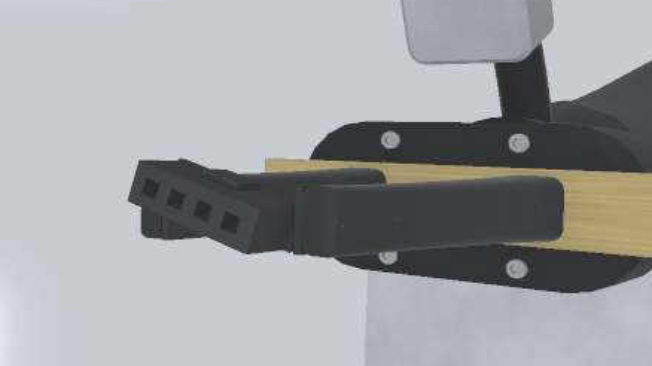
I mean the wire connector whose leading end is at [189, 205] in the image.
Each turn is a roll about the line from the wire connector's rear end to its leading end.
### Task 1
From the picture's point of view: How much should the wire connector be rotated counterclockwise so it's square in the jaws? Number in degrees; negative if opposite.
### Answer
17

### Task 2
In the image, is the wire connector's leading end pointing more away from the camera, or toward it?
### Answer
Toward

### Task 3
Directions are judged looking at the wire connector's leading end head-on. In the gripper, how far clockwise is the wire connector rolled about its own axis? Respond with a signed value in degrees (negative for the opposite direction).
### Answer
17

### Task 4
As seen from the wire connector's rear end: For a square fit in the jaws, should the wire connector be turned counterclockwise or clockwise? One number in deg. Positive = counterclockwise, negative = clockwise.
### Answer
-17

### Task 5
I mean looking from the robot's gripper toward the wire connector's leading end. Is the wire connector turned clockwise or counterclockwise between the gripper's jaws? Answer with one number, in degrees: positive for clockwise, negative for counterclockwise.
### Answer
-17
